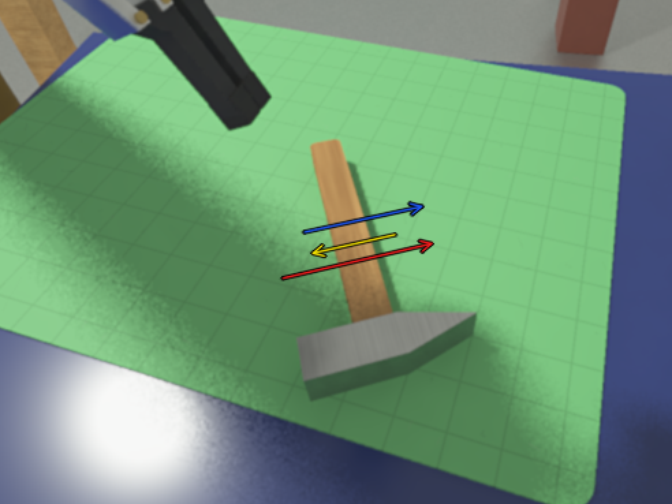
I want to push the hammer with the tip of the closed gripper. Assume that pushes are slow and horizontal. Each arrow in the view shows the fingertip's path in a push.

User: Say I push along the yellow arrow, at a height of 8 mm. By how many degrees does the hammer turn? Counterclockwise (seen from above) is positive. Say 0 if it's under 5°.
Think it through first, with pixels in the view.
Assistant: The push goes from (395, 234) to (313, 253).
In the view, it goes mostly left.
The center of mass is at (371, 336). Projected to the push's height, it's at (372, 340).
The push's line passes above the center of mass.
Pushing left, above the center of mass, turns it counterclockwise.
Answer: 34
